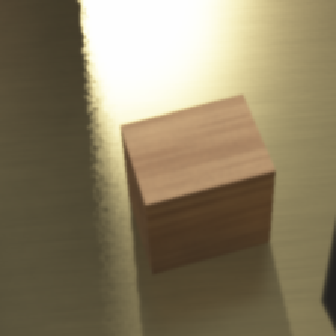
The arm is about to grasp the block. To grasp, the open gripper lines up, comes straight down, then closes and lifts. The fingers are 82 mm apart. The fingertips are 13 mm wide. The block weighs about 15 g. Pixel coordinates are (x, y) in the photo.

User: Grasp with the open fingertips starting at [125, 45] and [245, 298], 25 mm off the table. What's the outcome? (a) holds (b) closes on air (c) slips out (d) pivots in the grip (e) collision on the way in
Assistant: a
